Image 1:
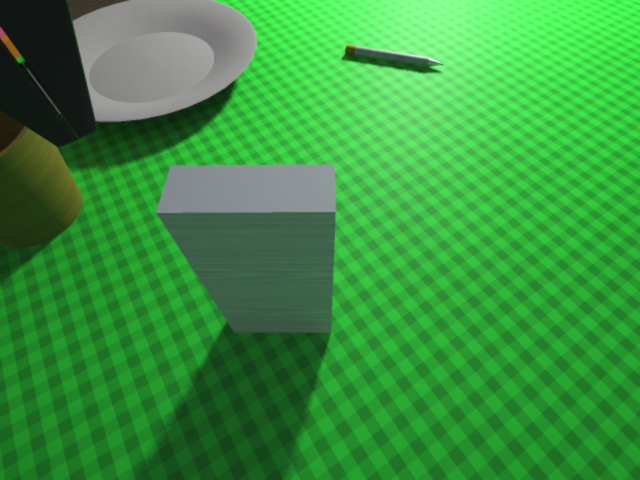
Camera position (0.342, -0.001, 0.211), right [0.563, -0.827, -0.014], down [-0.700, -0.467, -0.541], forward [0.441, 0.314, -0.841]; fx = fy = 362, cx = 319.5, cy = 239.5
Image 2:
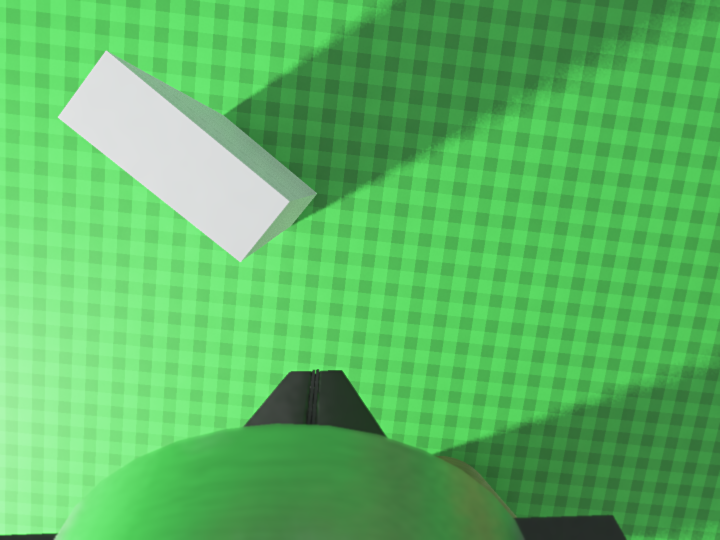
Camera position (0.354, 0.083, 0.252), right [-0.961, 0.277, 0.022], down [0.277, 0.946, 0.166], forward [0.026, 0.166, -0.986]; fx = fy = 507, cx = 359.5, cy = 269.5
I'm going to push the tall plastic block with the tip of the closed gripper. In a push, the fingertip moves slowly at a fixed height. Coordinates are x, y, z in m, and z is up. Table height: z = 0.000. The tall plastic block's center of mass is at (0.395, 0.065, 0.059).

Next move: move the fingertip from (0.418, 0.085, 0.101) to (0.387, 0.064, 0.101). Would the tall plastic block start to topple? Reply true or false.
true
